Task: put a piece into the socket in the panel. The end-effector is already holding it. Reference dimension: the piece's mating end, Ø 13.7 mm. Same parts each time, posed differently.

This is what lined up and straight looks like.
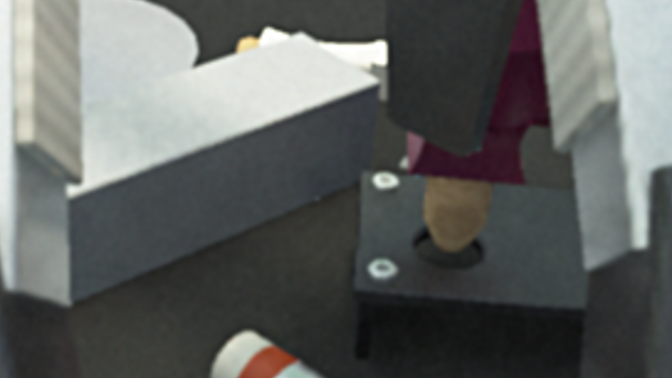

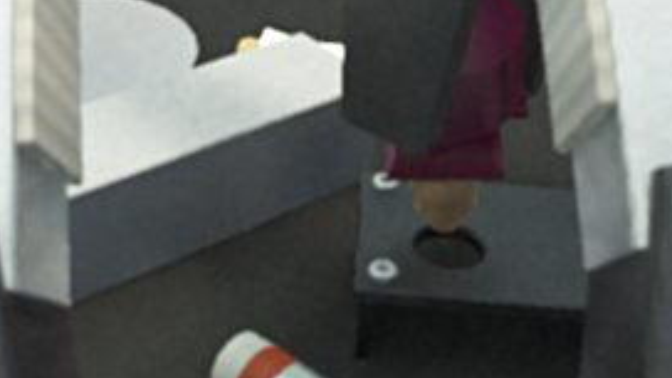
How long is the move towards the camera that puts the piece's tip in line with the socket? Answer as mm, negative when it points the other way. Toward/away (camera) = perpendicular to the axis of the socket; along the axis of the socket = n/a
4.9

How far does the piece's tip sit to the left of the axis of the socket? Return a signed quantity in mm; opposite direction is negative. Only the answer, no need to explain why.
1.9
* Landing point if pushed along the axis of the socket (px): [443, 231]
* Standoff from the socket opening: 2.8 mm

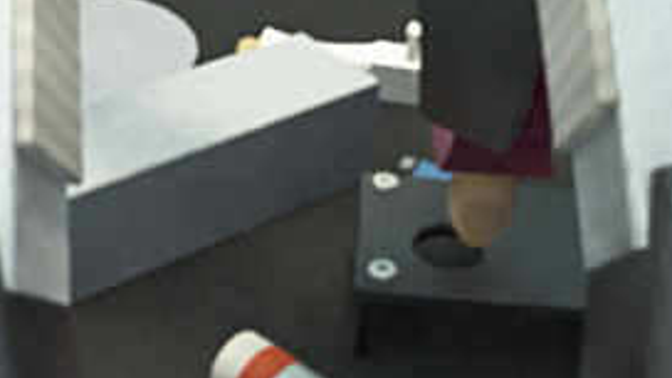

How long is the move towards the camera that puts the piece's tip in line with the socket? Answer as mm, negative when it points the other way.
-1.9

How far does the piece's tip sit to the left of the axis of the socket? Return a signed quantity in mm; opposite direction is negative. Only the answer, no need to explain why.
-5.1
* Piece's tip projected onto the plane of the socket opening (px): [472, 255]
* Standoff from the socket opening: 4.6 mm

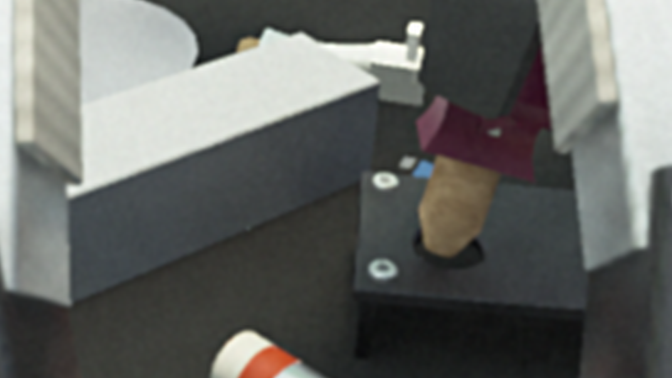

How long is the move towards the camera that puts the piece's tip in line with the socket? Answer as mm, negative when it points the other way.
-5.0

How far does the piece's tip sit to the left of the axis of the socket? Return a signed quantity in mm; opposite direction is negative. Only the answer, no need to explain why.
1.9
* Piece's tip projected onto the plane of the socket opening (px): [438, 258]
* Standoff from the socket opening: 2.4 mm

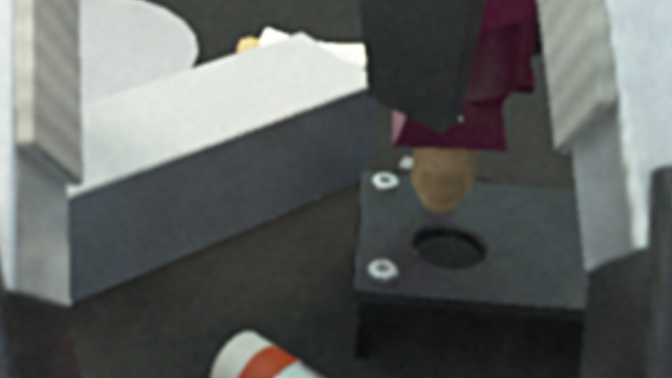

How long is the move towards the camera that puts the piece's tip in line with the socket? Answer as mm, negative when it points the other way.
10.5

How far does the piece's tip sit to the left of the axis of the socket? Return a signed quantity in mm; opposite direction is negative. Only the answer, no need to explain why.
3.5
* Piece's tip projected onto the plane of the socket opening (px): [438, 215]
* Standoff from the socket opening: 3.0 mm

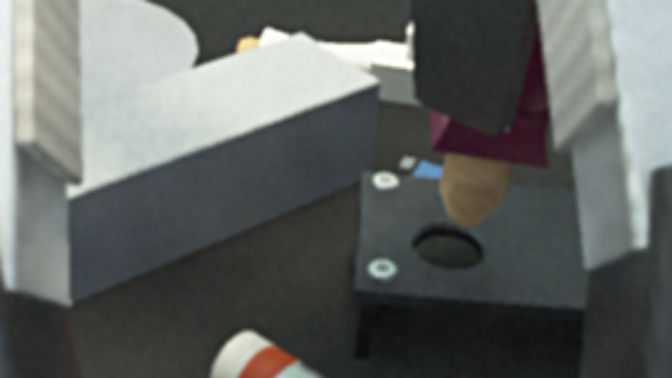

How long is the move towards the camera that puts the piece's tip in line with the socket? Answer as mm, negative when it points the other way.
-1.2

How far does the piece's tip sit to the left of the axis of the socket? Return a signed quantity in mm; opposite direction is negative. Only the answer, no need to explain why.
-2.0
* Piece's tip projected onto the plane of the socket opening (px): [458, 250]
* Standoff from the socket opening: 8.8 mm

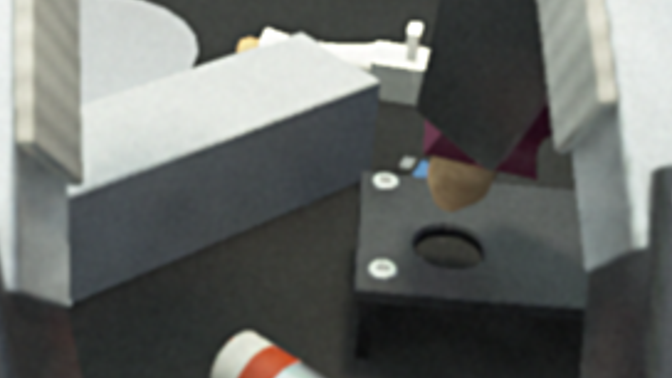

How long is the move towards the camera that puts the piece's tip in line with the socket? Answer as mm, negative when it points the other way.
4.3

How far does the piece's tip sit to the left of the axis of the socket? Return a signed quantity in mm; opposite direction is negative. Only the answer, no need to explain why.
2.0
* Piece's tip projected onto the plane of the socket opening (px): [442, 232]
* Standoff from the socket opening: 8.8 mm

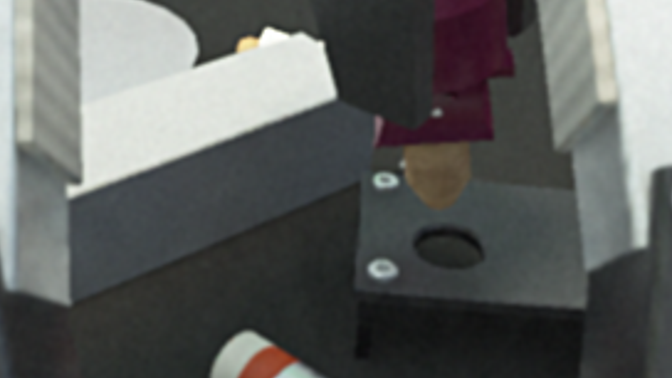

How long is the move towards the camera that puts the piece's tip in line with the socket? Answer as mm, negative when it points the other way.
3.3

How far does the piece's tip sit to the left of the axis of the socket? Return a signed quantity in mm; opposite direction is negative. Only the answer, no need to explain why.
3.6
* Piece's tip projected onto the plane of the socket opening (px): [434, 233]
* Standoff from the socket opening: 9.2 mm
